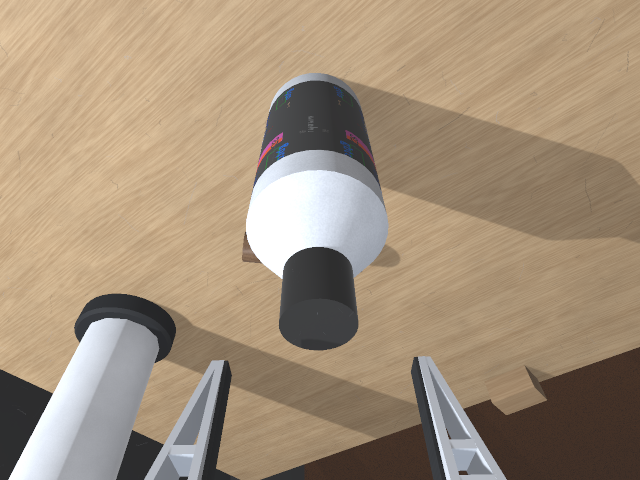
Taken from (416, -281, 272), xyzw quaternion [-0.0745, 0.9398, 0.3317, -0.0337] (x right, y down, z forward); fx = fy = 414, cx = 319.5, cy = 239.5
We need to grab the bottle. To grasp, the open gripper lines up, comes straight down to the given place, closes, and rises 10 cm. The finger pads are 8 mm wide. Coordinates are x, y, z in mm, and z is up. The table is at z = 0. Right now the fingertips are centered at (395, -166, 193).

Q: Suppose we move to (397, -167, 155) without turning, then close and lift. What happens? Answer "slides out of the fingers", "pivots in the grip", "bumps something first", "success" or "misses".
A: success
